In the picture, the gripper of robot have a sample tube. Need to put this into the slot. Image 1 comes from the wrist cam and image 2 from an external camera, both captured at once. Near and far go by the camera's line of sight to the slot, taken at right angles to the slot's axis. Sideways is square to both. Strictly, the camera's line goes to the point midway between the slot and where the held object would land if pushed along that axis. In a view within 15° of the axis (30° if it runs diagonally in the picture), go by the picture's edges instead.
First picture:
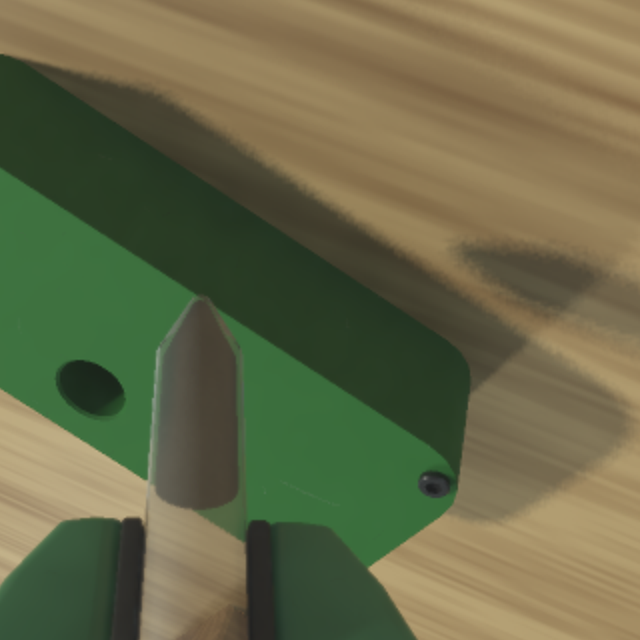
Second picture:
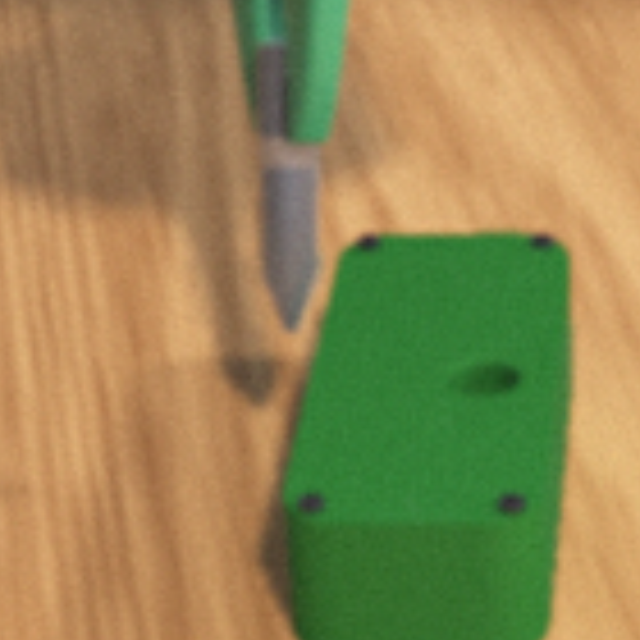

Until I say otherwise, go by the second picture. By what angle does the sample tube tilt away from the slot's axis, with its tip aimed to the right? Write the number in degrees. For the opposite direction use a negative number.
-2.7
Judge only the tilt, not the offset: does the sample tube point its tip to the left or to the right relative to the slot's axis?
left
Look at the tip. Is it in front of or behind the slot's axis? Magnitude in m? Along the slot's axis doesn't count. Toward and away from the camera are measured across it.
behind, 0.011 m
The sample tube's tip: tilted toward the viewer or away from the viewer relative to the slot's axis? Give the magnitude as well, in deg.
toward, 20.7 deg
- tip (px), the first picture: (200, 302)
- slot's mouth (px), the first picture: (90, 391)
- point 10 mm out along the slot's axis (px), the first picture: (64, 429)
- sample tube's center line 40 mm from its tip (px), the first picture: (194, 572)
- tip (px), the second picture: (291, 332)
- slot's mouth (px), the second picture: (483, 377)
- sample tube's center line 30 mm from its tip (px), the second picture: (288, 167)
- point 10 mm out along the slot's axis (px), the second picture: (480, 328)
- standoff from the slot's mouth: 0.005 m
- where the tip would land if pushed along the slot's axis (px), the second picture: (293, 358)
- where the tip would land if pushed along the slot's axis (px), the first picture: (213, 281)
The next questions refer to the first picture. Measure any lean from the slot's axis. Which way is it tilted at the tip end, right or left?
left
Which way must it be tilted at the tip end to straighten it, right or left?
right
